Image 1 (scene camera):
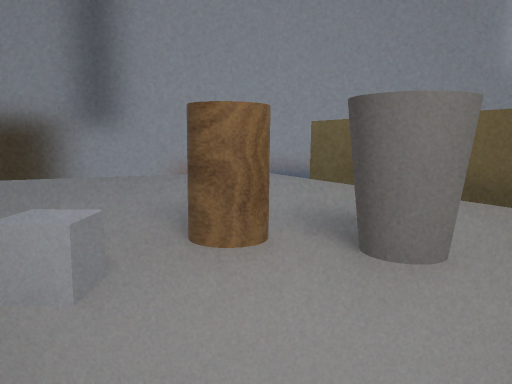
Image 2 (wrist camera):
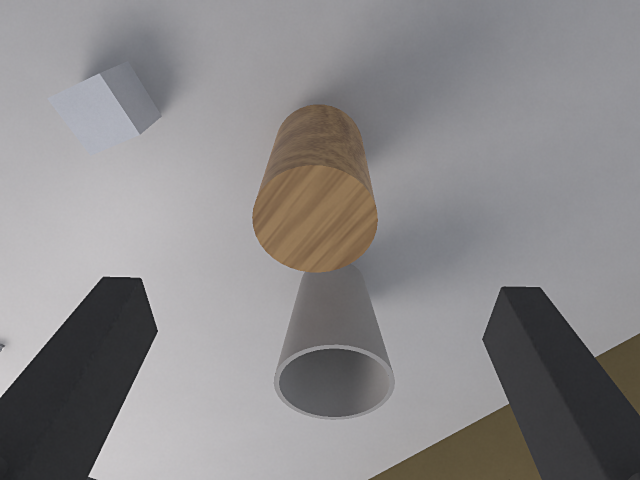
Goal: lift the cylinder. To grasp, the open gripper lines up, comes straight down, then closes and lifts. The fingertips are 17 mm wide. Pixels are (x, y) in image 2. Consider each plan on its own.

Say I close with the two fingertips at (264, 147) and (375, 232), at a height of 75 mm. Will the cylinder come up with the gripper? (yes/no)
yes

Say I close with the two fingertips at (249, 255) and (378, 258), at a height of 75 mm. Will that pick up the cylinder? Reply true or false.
false

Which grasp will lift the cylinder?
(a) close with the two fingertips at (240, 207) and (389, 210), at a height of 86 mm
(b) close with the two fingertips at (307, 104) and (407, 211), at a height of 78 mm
(a)

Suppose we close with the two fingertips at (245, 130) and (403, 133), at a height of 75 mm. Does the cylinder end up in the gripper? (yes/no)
no

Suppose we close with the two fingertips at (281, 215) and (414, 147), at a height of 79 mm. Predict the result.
A finger hits the cylinder on the way in.

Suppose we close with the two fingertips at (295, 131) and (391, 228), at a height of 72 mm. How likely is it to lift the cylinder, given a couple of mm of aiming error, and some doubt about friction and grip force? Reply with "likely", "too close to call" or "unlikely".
too close to call
